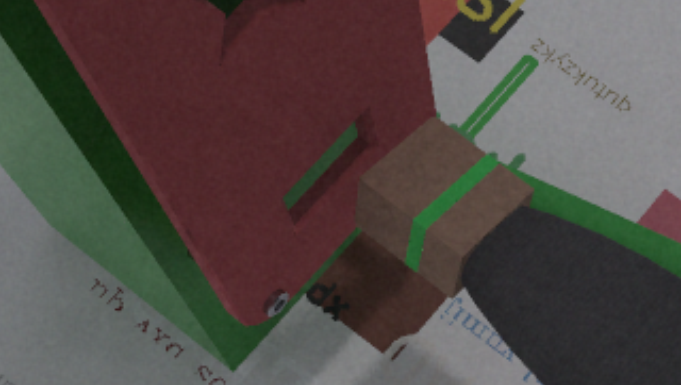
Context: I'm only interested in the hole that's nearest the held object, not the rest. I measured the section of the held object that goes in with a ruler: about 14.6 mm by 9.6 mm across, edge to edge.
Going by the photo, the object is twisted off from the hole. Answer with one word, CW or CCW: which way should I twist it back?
CCW
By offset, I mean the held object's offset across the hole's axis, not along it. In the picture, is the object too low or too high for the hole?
It's too high in the picture.
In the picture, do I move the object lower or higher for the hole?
Move it lower in the picture.
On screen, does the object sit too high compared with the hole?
Yes
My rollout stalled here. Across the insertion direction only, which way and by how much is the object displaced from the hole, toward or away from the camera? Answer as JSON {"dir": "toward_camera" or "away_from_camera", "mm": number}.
{"dir": "toward_camera", "mm": 3.4}
